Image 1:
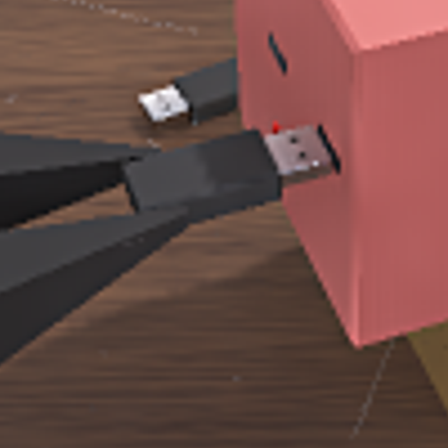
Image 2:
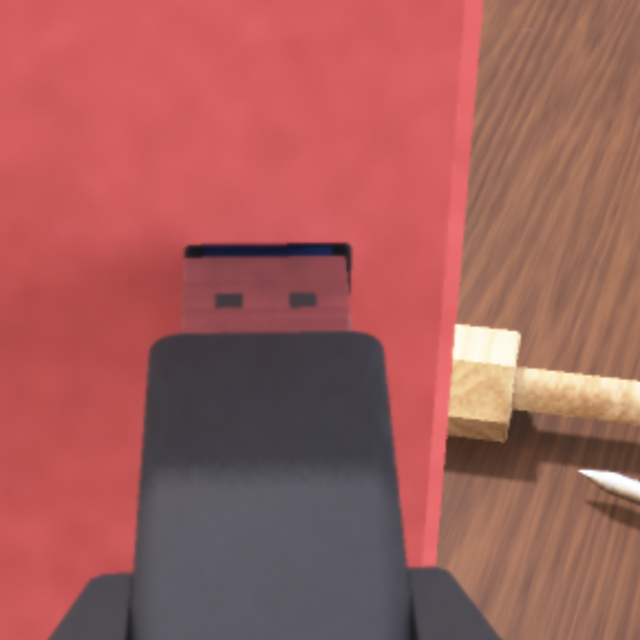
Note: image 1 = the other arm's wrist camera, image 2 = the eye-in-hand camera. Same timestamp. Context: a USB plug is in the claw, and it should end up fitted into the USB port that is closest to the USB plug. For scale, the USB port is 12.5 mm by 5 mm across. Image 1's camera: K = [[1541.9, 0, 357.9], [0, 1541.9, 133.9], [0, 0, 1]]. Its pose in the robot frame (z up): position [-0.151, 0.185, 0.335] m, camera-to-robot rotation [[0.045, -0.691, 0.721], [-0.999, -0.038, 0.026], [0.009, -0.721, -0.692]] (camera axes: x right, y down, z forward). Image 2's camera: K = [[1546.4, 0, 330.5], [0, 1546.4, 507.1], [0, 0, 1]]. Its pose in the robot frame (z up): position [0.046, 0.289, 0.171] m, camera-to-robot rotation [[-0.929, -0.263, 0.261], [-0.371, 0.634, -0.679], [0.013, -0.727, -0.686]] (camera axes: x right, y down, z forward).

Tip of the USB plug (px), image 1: (323, 148)
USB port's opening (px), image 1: (329, 148)
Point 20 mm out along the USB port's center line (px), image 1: (240, 172)
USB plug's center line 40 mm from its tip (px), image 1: (142, 197)
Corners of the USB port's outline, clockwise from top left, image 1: (318, 121), (339, 159), (339, 176), (318, 138)
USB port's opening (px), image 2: (268, 271)
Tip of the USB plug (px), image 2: (265, 280)
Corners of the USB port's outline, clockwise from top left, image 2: (183, 244), (352, 242), (350, 297), (187, 300)
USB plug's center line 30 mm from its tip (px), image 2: (270, 565)
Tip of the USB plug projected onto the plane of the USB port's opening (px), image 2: (265, 270)
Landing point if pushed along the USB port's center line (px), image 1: (328, 147)
